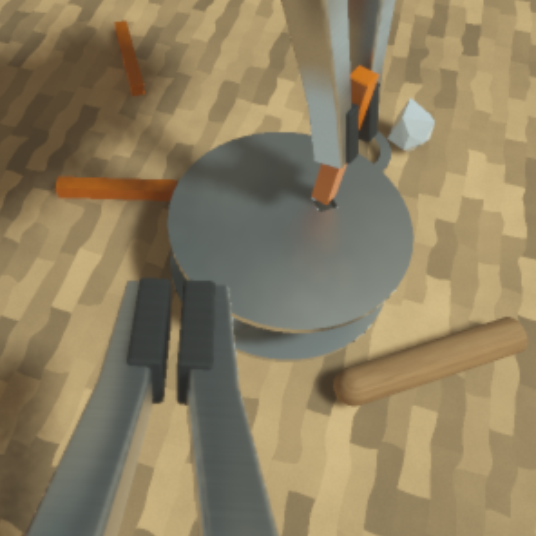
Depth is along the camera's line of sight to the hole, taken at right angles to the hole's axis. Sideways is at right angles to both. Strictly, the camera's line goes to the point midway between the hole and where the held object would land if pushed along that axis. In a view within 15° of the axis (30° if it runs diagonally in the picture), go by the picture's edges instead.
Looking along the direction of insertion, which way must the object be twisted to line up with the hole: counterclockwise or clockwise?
clockwise
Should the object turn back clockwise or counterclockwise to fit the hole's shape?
clockwise
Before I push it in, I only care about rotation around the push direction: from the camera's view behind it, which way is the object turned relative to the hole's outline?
Counterclockwise
